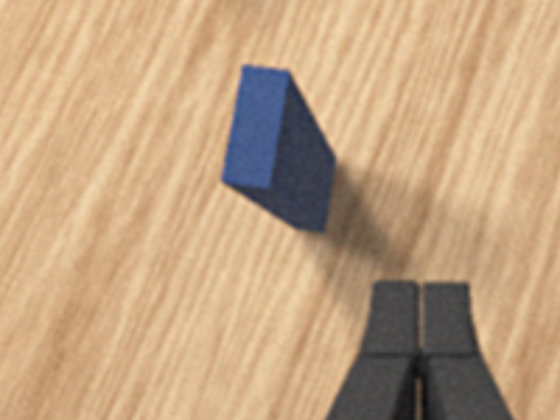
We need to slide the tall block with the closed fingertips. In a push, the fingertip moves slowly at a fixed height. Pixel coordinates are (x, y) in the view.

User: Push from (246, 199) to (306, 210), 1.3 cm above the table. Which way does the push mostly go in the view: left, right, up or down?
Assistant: right

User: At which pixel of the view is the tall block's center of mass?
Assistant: (292, 166)

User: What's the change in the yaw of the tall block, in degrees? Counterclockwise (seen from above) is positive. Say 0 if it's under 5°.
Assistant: 45
